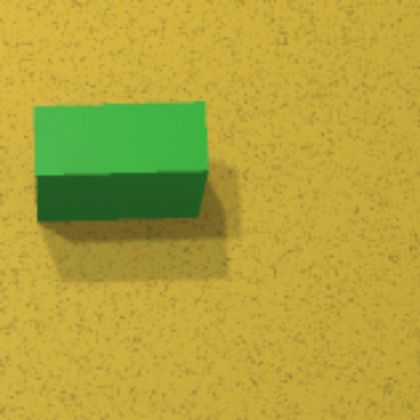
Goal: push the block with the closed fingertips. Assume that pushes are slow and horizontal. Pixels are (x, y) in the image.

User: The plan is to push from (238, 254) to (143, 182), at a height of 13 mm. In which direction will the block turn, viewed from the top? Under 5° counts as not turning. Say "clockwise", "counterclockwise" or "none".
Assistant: counterclockwise
